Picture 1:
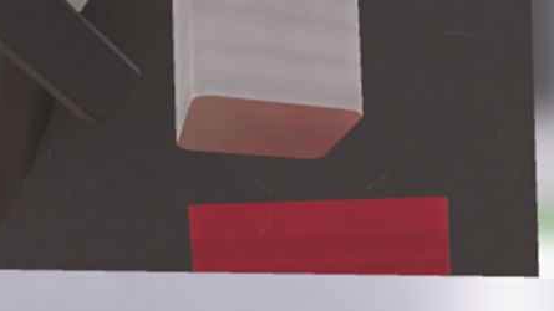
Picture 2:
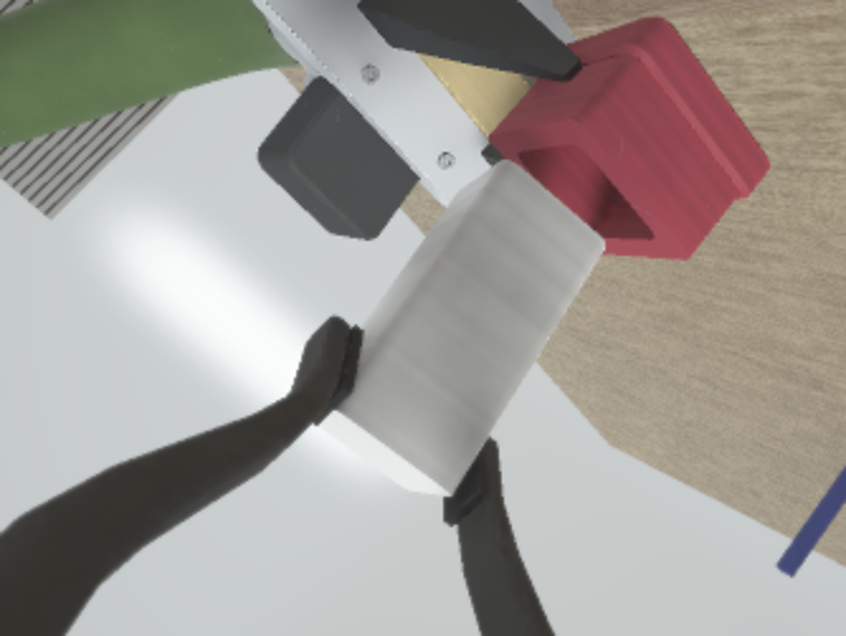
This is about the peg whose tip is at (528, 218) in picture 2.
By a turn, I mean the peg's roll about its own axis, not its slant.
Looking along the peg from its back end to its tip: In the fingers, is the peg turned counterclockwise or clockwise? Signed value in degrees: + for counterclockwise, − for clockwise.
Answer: +5

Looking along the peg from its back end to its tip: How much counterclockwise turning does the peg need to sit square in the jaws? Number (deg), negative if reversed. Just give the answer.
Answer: -5

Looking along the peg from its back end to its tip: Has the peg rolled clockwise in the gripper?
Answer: No
